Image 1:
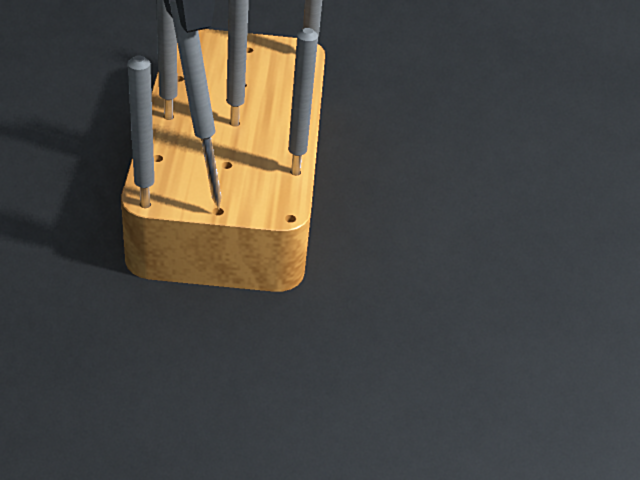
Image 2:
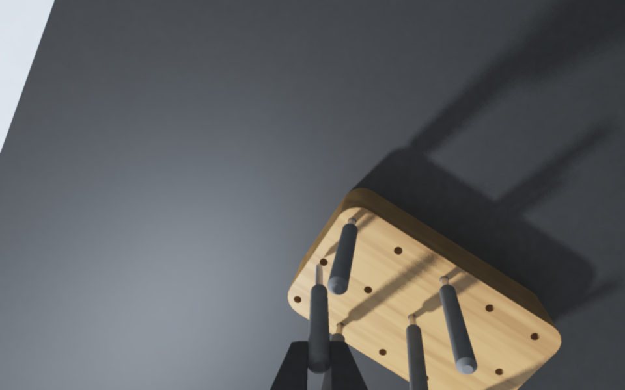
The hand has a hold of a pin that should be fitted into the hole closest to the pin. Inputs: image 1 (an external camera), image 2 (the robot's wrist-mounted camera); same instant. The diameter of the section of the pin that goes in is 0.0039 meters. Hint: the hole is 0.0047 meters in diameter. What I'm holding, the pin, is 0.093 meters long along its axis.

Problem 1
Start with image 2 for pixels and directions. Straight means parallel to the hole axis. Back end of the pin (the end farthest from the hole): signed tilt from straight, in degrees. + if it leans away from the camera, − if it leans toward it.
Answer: -8°
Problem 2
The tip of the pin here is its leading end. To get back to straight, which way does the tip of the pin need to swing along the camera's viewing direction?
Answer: Toward the camera
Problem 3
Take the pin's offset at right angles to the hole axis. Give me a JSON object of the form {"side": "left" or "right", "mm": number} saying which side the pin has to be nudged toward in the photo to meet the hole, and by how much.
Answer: {"side": "right", "mm": 2.2}
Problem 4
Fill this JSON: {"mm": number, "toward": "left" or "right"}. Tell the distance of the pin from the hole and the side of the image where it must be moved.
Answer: {"mm": 2.2, "toward": "right"}
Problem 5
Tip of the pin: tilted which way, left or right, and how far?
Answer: 7° to the left
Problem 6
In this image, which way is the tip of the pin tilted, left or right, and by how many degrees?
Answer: Left, 7 degrees
